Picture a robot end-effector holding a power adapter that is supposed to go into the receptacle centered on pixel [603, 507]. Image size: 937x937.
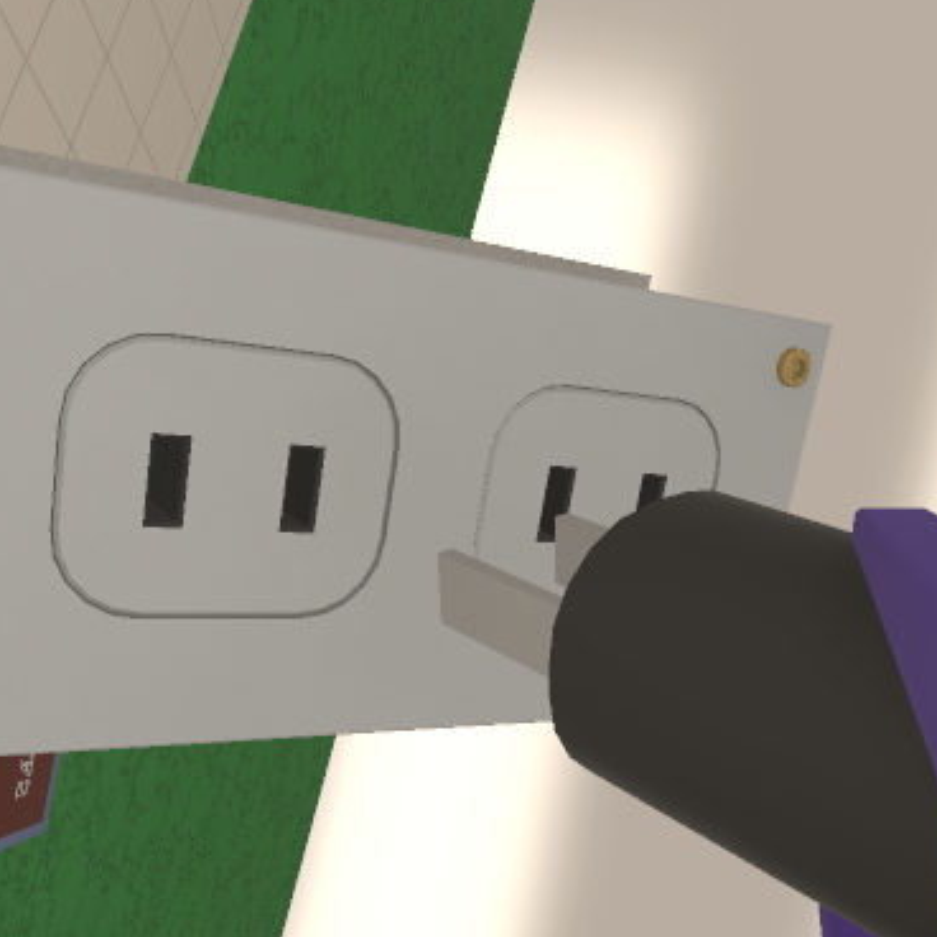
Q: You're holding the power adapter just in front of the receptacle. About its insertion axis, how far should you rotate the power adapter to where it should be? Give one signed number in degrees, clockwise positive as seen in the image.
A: +14°
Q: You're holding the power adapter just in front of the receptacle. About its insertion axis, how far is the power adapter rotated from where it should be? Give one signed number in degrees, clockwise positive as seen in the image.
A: -14°
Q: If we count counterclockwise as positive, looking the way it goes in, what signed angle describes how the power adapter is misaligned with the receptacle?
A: 14°
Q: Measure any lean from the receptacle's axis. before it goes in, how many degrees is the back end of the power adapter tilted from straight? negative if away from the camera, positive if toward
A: -7°
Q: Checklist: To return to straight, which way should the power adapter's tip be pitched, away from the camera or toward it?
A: The tip should be pitched 7° away from the camera.
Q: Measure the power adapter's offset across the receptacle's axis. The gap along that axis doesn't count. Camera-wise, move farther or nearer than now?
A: Farther
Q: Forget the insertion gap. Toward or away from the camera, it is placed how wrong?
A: Too much toward the camera
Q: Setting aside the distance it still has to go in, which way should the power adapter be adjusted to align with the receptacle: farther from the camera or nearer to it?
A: Farther
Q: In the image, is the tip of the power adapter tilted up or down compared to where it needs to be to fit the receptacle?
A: down
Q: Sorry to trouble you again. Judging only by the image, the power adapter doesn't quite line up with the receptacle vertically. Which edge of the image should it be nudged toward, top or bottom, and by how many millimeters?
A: Top, 9.2 mm
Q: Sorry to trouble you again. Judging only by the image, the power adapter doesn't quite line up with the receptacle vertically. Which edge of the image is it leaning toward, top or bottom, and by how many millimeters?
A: Bottom, 9.2 mm
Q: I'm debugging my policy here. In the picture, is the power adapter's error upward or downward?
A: Downward
